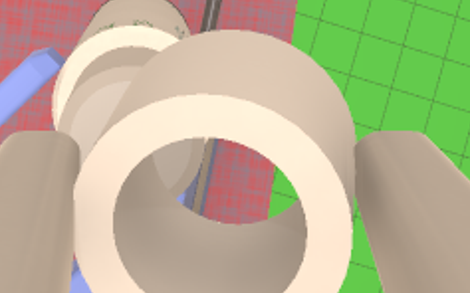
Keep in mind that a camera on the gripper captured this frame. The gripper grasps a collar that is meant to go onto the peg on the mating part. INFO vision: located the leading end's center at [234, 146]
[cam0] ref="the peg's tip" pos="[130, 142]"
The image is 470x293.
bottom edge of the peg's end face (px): [130, 202]
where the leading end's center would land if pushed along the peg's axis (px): [231, 139]
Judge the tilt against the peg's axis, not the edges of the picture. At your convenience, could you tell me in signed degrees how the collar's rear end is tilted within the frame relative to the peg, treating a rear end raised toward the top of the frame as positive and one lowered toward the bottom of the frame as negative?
-11°
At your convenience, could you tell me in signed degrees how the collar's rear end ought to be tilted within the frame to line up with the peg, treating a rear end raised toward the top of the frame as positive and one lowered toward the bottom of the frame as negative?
+11°
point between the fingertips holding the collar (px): [216, 165]
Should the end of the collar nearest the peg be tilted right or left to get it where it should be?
left
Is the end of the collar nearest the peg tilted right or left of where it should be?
right
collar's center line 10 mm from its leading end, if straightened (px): [241, 163]
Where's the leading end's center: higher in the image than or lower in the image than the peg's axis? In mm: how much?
0 mm
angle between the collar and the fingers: 10°
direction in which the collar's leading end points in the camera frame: [0.16, -0.22, 0.96]
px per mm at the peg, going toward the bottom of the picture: 10.4
